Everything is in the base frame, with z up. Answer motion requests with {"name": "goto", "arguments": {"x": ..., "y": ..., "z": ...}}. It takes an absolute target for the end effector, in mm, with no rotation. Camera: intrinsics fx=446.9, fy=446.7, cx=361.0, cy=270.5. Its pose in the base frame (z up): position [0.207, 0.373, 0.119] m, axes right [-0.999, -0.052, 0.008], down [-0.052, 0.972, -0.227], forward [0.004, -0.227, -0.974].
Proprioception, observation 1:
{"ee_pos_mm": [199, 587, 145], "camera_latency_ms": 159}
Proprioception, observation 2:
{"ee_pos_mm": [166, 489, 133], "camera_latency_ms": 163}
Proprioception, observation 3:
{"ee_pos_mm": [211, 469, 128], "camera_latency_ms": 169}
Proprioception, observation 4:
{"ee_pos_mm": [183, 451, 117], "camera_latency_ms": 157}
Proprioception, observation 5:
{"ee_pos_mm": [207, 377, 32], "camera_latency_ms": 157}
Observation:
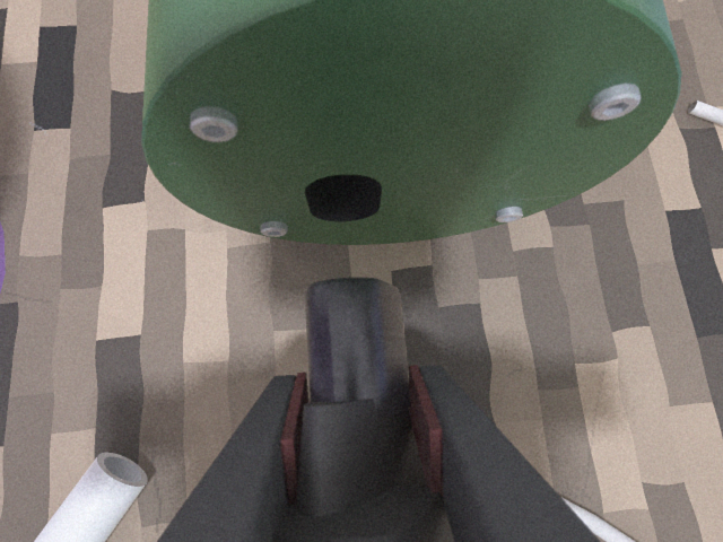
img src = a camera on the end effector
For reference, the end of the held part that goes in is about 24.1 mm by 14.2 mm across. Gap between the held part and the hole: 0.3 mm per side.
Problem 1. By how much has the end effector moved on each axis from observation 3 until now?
[-4, -92, -96]
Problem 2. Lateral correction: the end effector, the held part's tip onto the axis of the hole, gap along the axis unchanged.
{"name": "goto", "arguments": {"x": 208, "y": 377, "z": 30}}
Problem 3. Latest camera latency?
157 ms
